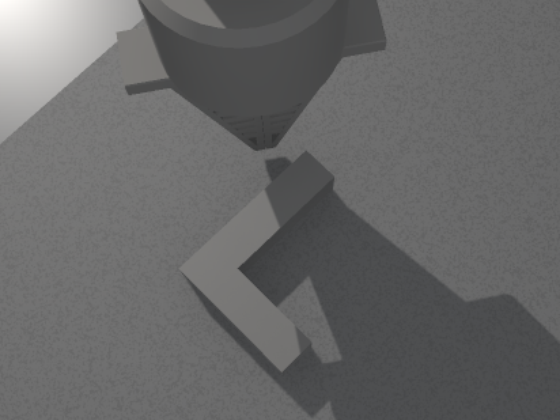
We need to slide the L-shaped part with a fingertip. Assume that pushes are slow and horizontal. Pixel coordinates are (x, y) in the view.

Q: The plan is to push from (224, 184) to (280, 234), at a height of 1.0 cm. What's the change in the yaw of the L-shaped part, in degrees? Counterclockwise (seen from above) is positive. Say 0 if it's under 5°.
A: -25
